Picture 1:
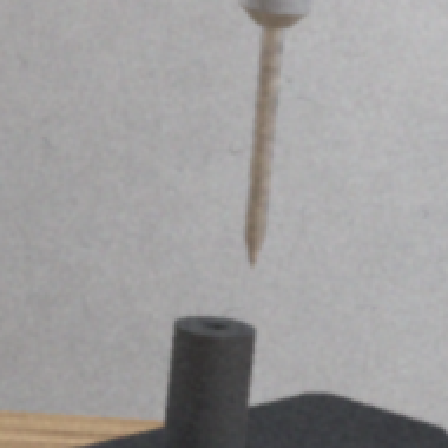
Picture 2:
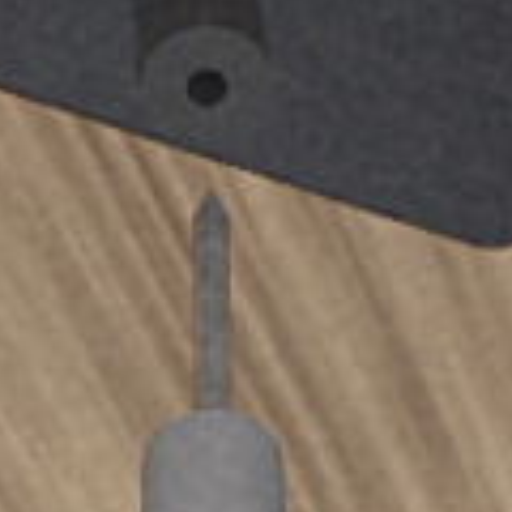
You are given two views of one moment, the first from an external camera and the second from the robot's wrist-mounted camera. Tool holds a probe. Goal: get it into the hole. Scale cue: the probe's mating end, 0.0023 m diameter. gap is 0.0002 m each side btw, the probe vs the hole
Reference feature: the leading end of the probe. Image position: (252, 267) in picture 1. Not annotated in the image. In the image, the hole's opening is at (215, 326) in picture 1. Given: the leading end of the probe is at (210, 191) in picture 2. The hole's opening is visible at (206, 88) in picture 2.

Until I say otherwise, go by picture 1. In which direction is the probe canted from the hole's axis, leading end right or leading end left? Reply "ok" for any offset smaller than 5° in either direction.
ok

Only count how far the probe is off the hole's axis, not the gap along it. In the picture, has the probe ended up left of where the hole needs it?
No

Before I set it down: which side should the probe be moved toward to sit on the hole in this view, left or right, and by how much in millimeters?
Left, 3.2 millimeters

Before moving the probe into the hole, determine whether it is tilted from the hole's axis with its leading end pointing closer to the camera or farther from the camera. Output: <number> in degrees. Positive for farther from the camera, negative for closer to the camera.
3

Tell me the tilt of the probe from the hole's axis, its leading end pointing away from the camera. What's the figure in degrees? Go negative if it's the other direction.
3

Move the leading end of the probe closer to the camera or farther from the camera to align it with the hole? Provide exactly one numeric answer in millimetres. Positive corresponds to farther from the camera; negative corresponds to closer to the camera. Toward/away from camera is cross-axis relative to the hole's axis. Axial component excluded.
1.1

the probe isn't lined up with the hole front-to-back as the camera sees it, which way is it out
forward, toward the camera

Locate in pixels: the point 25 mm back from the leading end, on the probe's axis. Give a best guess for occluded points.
(272, 37)

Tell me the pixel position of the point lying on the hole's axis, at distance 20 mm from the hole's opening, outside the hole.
(234, 143)

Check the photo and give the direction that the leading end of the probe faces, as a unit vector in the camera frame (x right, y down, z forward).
[-0.15, 0.94, 0.30]

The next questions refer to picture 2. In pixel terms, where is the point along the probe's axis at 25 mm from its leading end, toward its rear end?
(212, 429)

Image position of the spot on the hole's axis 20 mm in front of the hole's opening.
(229, 257)

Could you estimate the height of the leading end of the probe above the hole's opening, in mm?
7.1 mm

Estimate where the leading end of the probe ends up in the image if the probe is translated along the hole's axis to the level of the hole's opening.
(203, 134)

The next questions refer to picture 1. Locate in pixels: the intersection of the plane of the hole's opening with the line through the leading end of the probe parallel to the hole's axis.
(245, 332)

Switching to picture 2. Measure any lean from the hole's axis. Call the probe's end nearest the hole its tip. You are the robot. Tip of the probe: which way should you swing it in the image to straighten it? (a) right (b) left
b
